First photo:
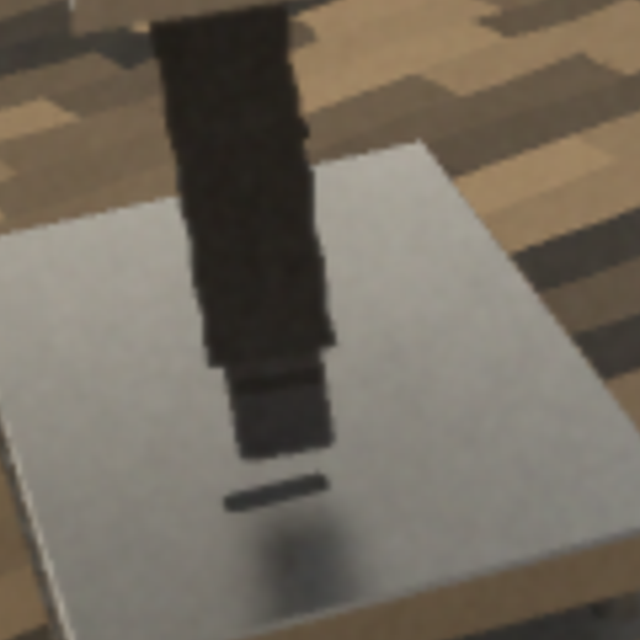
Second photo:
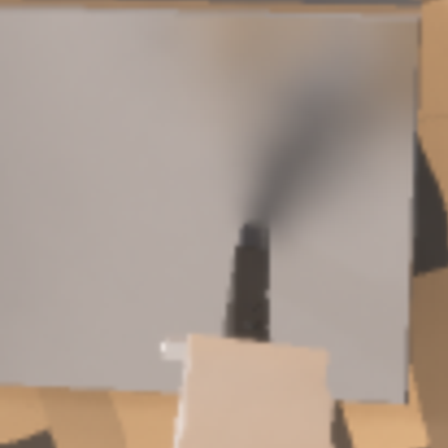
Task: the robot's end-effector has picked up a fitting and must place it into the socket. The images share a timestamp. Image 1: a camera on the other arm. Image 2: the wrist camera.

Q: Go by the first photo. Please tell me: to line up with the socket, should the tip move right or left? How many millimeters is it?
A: 1.3 mm left
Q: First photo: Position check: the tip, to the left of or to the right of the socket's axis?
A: right
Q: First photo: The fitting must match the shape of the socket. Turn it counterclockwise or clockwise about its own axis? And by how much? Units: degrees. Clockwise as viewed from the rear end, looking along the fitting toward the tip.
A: 7.8° counterclockwise
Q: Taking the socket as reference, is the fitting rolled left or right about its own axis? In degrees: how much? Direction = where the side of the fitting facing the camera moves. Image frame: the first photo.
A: 7.8° left
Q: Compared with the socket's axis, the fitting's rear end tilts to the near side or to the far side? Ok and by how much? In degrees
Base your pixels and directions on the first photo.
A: 5.8° to the near side
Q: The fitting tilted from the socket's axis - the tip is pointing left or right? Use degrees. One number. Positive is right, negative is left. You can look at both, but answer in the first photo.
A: 0.0
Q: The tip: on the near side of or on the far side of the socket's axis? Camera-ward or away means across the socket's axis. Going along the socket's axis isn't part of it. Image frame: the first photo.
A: far side
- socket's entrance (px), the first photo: x=276, y=492
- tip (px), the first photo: x=286, y=447
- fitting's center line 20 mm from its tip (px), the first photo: x=251, y=223
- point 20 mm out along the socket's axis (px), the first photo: x=238, y=258
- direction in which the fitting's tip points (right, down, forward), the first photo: [0.10, 0.88, 0.46]
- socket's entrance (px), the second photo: x=255, y=255
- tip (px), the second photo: x=246, y=254
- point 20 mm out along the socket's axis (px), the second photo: x=235, y=332
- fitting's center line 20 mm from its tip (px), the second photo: x=245, y=336
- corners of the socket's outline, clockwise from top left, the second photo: x=241, y=221, x=268, y=222, x=268, y=289, x=242, y=288
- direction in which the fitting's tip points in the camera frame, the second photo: [0.00, -0.32, 0.95]
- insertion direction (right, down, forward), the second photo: [0.10, -0.30, 0.95]
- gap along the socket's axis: 3.3 mm
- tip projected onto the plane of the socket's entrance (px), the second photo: x=249, y=243
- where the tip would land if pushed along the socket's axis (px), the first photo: x=292, y=484
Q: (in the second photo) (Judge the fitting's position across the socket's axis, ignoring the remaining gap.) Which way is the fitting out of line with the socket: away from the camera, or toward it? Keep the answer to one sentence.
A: It is out of line toward the camera.
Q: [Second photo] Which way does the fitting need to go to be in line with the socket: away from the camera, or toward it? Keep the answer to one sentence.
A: It needs to go away from the camera.
